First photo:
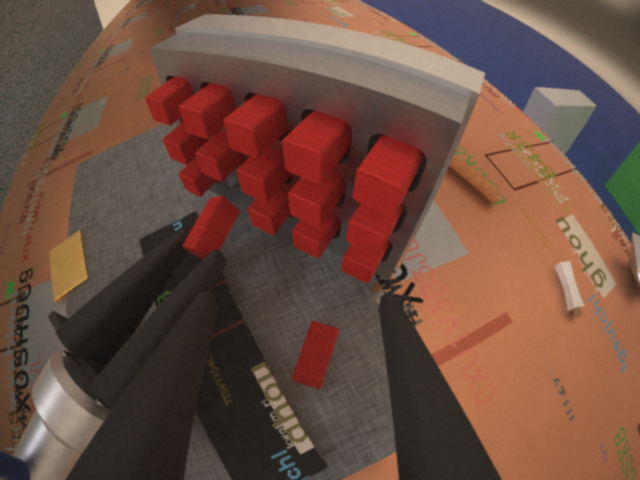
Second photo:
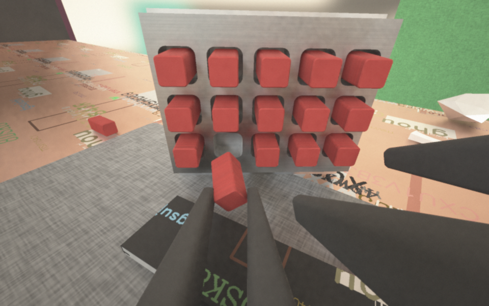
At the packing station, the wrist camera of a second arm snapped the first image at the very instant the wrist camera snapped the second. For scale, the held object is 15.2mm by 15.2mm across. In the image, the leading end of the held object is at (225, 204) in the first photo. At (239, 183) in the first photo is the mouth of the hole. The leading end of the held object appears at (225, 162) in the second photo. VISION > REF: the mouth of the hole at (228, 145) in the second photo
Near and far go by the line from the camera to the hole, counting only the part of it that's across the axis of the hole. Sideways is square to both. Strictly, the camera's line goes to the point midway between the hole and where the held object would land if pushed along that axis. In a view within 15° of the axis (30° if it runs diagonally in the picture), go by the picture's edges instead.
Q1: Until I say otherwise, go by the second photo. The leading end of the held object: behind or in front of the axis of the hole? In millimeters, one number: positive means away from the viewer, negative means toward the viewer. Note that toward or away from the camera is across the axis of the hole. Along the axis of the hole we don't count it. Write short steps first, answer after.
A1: The second photo: tip at (225, 162), hole at (228, 145)
The first photo: tip at (225, 204), hole at (239, 183)
Let g be the gap along the axis, d the offset away from the second photo's camera, and s the offset to the right in the second photo
s ≈ -0.6 mm
In the second photo it looks 11.3 mm out along the axis: 0.52 g + 0.86 d = 11.3
In the first photo it looks 14.0 mm out along the axis: 0.9 g + 0.38 d - 0.23 s = 14.0
Solving: g = 13.2 mm, d = 5.1 mm
=> 5.1
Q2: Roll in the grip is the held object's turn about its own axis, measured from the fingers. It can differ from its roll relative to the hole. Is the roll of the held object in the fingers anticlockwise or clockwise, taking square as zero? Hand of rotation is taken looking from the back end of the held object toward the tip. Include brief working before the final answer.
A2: Across its tip, its midline runs from (217, 167) to (234, 157)
Square in the fingers, that would run from (215, 163) to (236, 161)
So it's rolled about 31° anticlockwise
=> Anticlockwise
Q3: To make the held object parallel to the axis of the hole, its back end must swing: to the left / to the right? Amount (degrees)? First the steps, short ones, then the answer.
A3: Tip at (225, 162)
30 mm back along its center line: (231, 198)
If it were straight, that would be at (223, 193)
The difference has a component of 8.1 px to the right
At about 1.78 px/mm, that's 8.1 / 1.78 = 4.6 mm
Its back end leans asin(4.6 / 30) = 9° that way, so its tip points to the left
=> Left, 9°
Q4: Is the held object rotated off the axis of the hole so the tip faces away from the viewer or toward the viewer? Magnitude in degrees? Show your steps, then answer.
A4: If it were straight, the held object would be seen about 36° from end-on
It's seen about 44° from end-on
Its back end leans 44 - 36 = 8° away from the viewer, so its tip points toward the viewer
=> Toward, 8°
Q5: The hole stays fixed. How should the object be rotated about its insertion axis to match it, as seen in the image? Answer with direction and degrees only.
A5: clockwise 33 degrees
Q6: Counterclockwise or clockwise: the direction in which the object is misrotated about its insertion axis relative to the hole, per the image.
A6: counterclockwise
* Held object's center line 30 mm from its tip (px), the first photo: (199, 250)
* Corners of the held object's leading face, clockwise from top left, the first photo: (210, 197), (222, 195), (240, 210), (227, 211)
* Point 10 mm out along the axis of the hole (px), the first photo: (228, 194)
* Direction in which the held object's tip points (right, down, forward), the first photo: [0.37, -0.86, 0.35]
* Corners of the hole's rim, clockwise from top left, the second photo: (212, 133), (242, 133), (242, 157), (214, 157)
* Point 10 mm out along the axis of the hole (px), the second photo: (227, 153)
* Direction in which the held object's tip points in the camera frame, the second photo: [-0.18, -0.65, 0.74]
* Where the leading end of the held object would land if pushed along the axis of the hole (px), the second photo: (226, 151)
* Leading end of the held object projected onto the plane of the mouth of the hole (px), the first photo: (239, 188)
